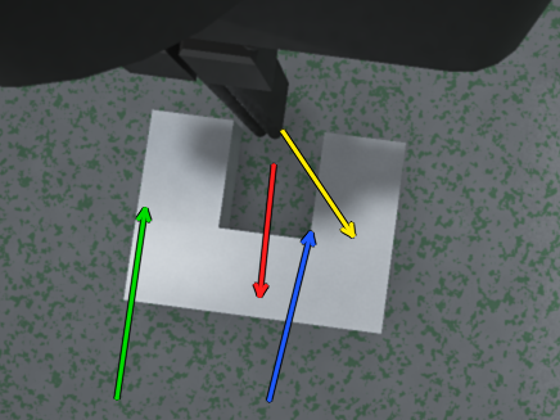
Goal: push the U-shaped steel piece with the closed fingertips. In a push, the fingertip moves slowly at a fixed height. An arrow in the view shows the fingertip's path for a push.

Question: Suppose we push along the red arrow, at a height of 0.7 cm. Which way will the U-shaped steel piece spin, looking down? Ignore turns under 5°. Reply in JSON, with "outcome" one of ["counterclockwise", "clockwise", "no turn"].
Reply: {"outcome": "no turn"}
